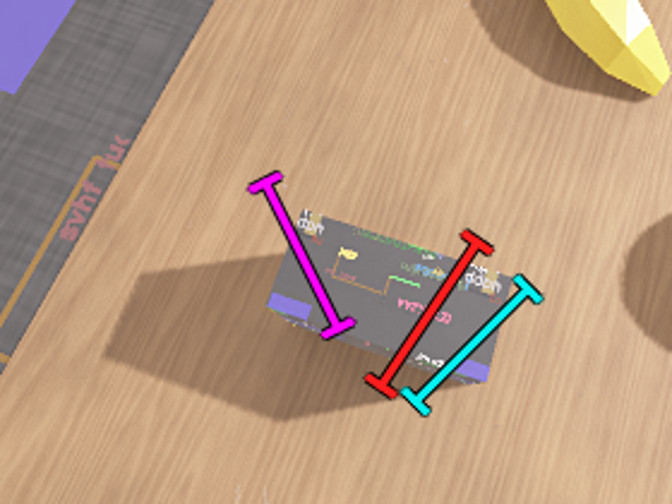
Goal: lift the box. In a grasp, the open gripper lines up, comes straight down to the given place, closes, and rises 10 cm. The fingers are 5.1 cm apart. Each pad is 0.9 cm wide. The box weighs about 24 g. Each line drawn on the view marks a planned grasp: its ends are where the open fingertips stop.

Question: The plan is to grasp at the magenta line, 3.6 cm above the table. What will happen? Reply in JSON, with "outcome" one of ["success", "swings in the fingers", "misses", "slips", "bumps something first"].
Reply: {"outcome": "bumps something first"}
